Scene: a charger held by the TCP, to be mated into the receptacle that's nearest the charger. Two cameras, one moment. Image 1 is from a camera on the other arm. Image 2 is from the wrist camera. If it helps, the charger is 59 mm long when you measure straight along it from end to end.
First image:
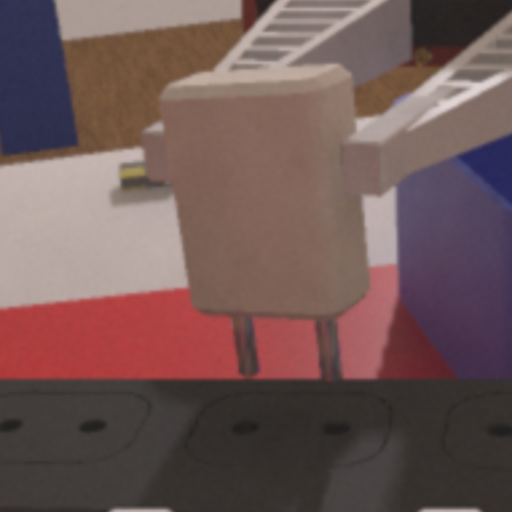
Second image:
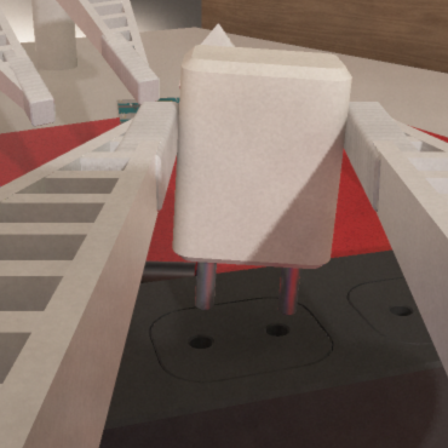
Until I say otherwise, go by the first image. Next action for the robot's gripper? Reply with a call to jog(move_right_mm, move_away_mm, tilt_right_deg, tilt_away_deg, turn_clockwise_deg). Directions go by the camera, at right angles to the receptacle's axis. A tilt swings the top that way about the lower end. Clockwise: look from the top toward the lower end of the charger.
jog(-0.9, -4.4, 2, -4, -17)

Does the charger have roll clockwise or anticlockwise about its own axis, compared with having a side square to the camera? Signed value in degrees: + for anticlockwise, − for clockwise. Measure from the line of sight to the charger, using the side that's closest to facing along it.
-29

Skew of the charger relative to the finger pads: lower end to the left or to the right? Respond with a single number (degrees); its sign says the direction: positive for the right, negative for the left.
+4

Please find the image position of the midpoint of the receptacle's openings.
(290, 427)

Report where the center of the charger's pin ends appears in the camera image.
(290, 376)

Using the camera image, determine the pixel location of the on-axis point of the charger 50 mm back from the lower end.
(259, 126)

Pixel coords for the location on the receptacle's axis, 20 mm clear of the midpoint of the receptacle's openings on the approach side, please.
(282, 338)

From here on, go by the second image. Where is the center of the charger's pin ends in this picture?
(245, 308)

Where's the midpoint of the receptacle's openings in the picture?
(239, 335)

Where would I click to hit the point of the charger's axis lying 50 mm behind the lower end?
(263, 99)

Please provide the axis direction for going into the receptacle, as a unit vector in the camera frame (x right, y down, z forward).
[0.00, 0.97, 0.26]

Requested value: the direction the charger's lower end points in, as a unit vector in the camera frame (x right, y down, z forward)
[-0.07, 0.95, 0.31]

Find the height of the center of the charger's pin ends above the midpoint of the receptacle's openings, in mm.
9.4 mm

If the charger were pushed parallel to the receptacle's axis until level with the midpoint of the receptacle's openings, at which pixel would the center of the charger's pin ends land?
(245, 345)

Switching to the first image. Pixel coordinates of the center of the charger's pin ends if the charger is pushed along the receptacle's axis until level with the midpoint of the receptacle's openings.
(293, 417)

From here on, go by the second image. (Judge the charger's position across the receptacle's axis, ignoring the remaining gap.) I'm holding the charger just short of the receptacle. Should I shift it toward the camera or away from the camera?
I should shift it away from the camera.

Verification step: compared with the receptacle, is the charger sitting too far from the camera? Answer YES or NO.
NO
